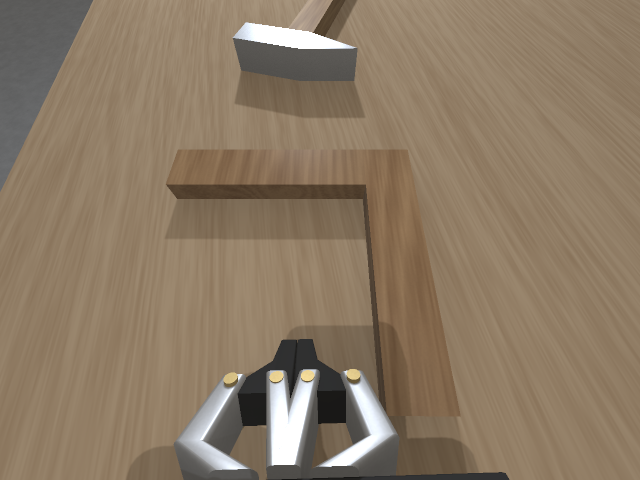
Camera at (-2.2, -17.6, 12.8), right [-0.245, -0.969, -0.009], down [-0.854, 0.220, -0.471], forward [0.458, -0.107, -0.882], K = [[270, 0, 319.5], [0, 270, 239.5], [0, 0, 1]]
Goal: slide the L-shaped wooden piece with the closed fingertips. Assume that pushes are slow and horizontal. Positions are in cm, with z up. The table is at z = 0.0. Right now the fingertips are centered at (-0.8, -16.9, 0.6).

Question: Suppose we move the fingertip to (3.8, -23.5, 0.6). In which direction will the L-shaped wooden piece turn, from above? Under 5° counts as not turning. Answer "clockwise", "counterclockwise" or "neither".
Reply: counterclockwise

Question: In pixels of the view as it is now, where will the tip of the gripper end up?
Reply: (403, 228)

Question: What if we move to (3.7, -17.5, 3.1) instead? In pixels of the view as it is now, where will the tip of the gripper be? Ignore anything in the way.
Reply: (284, 230)
